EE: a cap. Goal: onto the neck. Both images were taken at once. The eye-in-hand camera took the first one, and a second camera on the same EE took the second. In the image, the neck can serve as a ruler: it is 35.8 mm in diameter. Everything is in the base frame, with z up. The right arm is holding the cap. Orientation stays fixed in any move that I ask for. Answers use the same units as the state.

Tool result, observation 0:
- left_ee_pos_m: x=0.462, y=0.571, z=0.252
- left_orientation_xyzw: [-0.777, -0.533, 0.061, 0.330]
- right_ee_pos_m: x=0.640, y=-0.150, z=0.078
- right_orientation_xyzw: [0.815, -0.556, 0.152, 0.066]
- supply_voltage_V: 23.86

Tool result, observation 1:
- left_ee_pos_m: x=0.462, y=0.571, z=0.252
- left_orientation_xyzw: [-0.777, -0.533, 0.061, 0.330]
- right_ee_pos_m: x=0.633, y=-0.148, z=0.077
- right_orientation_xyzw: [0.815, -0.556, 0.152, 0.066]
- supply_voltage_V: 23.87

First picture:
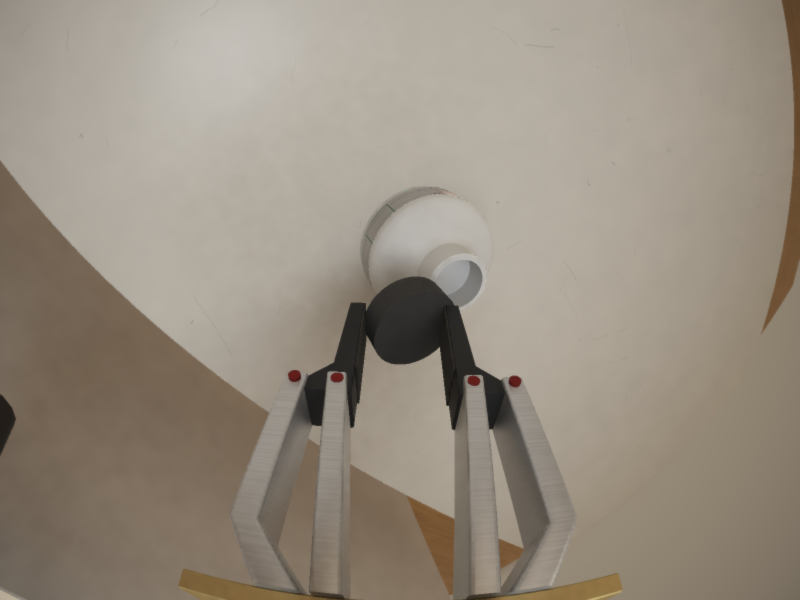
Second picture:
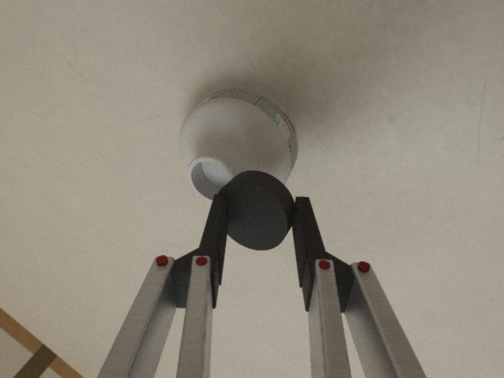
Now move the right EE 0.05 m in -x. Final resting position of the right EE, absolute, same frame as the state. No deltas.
x=0.583, y=-0.148, z=0.077
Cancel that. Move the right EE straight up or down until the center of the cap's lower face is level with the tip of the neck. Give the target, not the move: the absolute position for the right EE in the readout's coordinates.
x=0.633, y=-0.148, z=0.063
